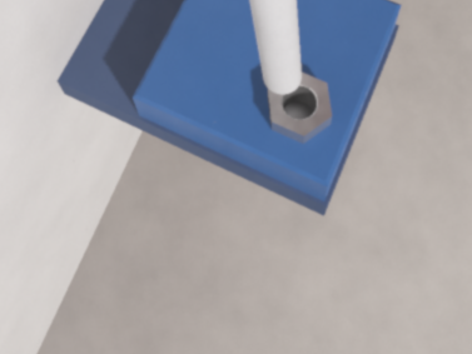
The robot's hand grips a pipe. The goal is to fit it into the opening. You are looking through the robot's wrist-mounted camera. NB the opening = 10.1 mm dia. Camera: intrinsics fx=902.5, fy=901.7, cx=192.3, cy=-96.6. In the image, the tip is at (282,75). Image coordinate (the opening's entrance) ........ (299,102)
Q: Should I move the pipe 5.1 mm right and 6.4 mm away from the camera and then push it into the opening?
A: Not yet. Tilt the pipe's back end 3.1 degrees right, pivoting on its tip. Then make that move, and push it straight in.
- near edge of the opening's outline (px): (298,118)
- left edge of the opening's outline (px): (282,100)
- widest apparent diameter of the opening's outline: 35 px
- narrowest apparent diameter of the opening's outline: 33 px
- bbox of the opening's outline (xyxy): [282, 85, 317, 119]
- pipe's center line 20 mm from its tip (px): (278,47)
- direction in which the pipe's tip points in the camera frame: [0.13, 0.50, 0.86]
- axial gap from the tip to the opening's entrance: 37.5 mm
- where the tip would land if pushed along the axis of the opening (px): (280,121)
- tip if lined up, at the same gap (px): (304,53)
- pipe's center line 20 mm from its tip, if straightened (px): (283,45)
